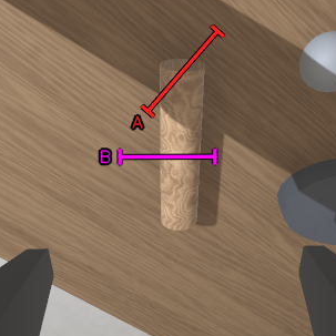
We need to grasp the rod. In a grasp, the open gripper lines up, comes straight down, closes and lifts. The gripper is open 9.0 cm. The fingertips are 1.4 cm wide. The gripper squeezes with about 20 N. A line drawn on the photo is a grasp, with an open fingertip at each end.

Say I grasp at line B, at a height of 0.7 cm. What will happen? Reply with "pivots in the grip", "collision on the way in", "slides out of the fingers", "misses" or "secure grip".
secure grip
